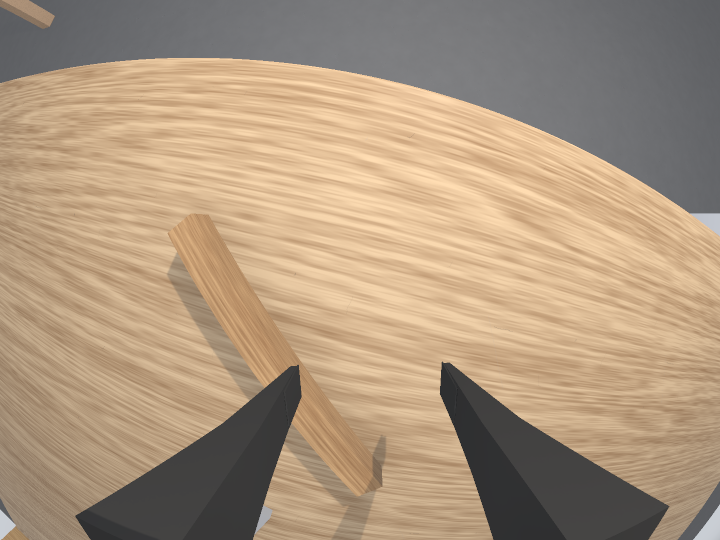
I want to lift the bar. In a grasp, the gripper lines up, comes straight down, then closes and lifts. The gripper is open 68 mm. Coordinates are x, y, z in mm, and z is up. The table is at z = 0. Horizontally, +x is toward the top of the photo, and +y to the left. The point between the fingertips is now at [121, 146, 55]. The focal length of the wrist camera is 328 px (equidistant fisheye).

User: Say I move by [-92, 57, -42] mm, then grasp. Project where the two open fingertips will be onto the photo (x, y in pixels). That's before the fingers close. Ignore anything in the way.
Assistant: [244, 459] and [335, 466]

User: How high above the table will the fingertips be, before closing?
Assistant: 13 mm

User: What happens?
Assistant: A finger hits the bar on the way in.
